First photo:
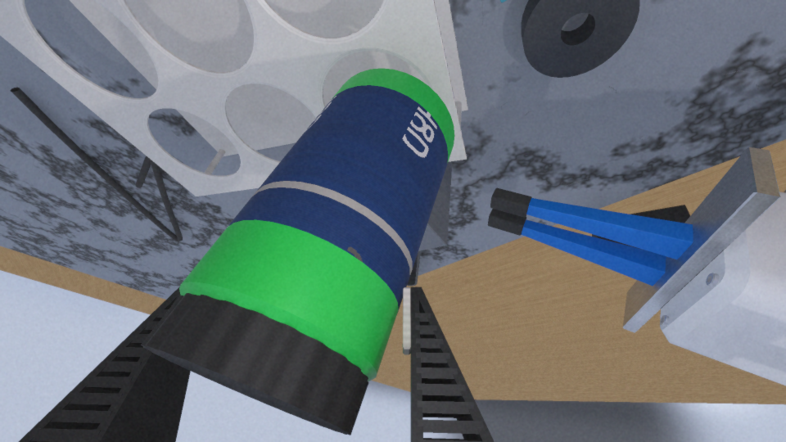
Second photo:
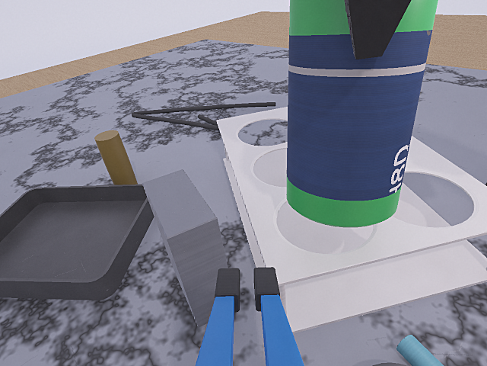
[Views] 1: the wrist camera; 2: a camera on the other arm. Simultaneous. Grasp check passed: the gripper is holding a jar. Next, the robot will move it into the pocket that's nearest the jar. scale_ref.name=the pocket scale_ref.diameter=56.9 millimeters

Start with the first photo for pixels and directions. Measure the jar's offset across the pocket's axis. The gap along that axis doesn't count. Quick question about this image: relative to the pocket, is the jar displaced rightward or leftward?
It's displaced rightward.
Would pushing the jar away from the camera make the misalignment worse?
No
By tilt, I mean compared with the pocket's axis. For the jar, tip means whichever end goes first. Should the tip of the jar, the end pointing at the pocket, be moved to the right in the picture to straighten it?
No
